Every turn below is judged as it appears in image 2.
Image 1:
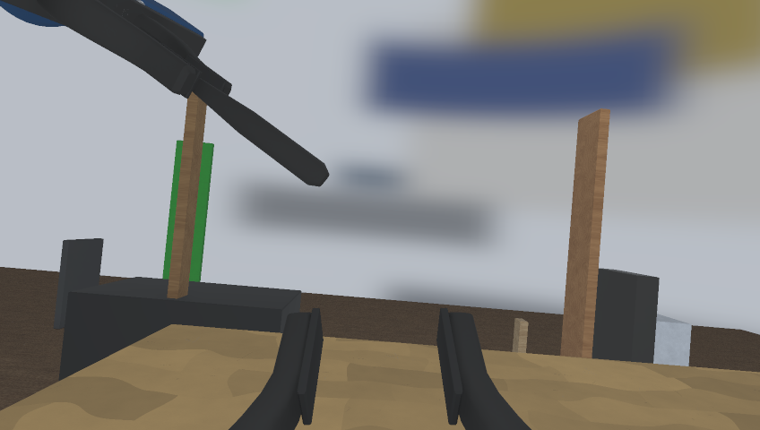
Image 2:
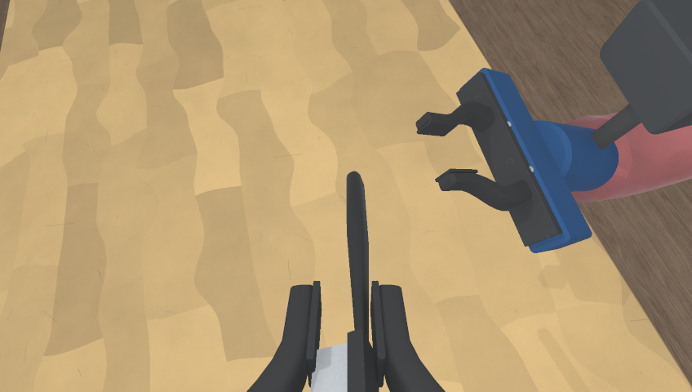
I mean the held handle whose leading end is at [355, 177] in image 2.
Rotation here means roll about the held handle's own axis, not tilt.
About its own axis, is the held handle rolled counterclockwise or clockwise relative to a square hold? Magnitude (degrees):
Counterclockwise, 20°
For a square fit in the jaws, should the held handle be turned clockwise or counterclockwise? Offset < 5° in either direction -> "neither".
Clockwise
